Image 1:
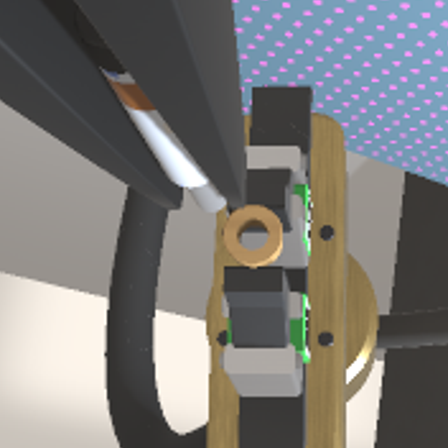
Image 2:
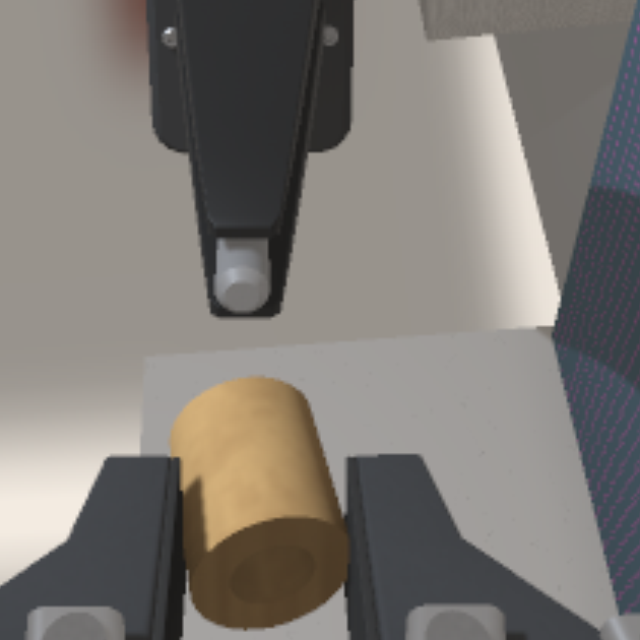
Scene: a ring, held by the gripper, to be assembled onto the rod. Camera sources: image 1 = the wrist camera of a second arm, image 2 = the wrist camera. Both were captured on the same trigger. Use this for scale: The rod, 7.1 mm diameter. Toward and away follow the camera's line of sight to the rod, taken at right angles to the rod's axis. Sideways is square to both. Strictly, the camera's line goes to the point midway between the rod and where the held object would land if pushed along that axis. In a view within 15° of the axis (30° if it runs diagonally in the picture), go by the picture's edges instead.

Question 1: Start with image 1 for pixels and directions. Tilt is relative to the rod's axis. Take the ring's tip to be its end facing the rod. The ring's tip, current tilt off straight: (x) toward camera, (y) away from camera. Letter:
x
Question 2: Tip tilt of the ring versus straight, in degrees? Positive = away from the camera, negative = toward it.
-13°
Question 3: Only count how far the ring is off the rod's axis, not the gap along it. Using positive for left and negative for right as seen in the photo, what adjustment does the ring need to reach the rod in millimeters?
+4.4 mm
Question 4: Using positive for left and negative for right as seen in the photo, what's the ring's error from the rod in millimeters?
-4.4 mm
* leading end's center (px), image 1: (252, 234)
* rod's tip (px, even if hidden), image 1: (212, 198)
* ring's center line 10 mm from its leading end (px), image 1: (254, 238)
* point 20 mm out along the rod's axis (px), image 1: (228, 228)
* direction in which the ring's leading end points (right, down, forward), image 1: [0.10, -0.02, -0.99]
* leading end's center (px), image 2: (241, 428)
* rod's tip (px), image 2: (241, 296)
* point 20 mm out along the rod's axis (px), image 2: (239, 418)
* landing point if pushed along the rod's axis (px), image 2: (244, 265)
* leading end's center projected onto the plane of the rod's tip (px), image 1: (235, 196)
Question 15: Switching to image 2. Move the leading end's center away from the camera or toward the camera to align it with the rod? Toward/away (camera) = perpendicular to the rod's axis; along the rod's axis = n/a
away
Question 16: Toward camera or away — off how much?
4.8 mm toward the camera.
